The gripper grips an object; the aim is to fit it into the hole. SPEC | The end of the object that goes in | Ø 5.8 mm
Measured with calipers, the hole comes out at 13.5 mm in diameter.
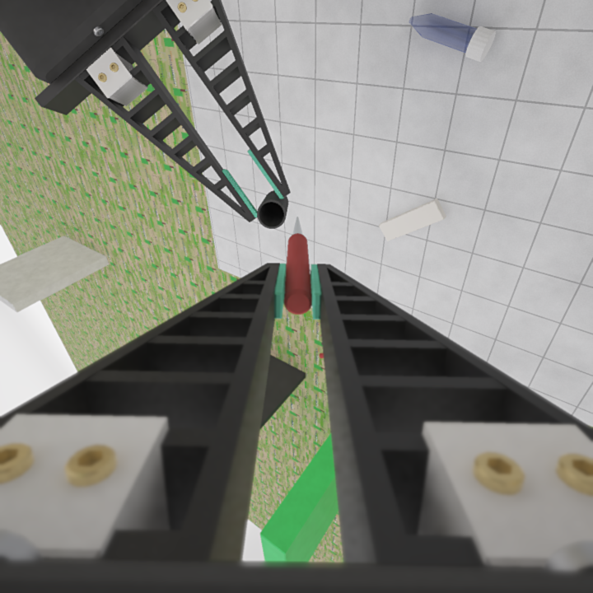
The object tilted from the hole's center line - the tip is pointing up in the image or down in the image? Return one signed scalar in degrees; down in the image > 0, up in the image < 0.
-4.1
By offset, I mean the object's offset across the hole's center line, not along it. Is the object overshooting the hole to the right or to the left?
right
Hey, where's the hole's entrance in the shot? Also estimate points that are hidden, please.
(271, 214)
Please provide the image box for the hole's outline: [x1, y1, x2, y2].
[259, 201, 284, 227]
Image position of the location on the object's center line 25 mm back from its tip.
(297, 230)
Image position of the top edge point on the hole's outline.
(271, 201)
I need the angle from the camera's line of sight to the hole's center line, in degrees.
10.0
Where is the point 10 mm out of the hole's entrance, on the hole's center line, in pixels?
(270, 217)
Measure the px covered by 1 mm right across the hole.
1.9
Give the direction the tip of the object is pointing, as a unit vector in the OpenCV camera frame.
[0.00, -0.41, 0.91]
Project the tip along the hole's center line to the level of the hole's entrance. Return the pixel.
(297, 215)
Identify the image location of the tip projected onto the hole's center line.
(270, 216)
